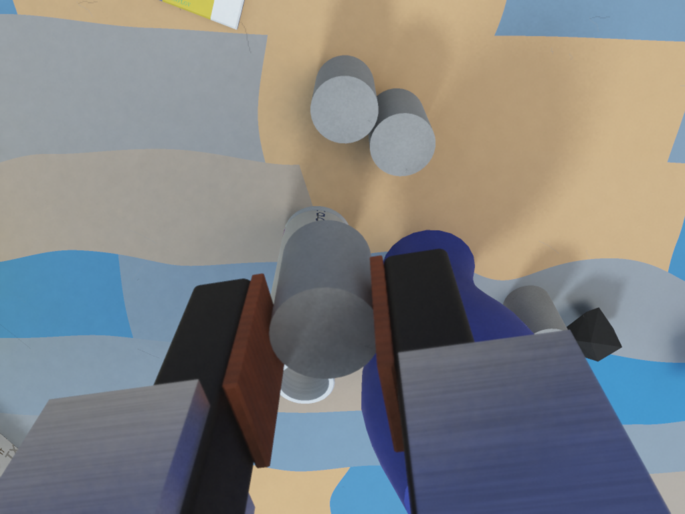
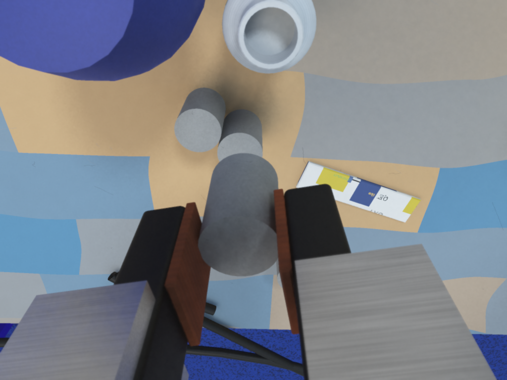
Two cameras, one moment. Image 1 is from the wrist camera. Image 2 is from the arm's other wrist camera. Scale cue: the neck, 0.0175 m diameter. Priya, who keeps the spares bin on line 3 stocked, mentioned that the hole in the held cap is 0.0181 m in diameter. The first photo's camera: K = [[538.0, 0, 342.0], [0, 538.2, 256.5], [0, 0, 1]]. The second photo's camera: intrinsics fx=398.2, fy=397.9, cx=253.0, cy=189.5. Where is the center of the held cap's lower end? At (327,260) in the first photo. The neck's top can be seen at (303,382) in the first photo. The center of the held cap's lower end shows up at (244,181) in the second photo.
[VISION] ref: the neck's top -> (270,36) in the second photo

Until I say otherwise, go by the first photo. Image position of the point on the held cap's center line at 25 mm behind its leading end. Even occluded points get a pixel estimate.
(325,320)

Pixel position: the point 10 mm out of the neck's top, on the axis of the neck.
(301,409)

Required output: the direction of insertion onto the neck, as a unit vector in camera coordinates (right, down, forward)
[0.01, -0.53, 0.85]

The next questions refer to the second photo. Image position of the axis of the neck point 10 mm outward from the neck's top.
(272,44)

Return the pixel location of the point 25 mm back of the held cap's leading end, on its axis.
(240,235)

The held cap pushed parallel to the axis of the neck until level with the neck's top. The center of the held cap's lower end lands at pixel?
(244,176)

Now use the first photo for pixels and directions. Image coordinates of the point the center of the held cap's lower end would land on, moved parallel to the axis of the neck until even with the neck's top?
(327,253)

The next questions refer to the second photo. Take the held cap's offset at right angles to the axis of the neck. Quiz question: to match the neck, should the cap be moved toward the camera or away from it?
Toward it

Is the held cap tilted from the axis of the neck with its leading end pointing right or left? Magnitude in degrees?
right, 1°

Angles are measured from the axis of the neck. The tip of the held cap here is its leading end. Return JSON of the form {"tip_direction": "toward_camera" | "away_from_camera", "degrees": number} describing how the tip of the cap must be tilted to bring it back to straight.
{"tip_direction": "away_from_camera", "degrees": 4}

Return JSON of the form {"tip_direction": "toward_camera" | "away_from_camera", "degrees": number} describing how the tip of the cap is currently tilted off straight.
{"tip_direction": "toward_camera", "degrees": 4}
